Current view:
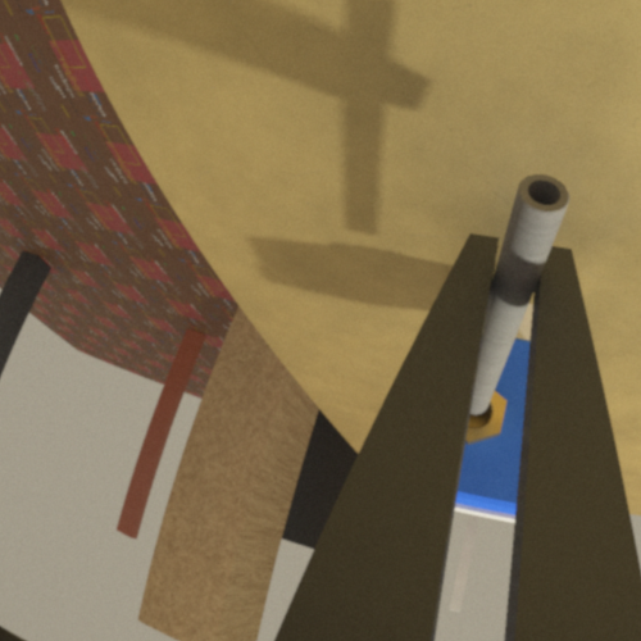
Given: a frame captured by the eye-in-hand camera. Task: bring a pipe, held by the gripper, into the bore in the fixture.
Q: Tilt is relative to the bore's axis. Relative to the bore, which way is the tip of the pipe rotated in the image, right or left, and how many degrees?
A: Left, 5 degrees
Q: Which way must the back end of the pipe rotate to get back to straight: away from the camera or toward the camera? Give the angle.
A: Toward the camera, 4°
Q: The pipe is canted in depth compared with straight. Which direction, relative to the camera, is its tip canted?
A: Toward the camera
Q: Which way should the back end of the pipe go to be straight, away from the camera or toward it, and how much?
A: Toward the camera, 4 degrees.
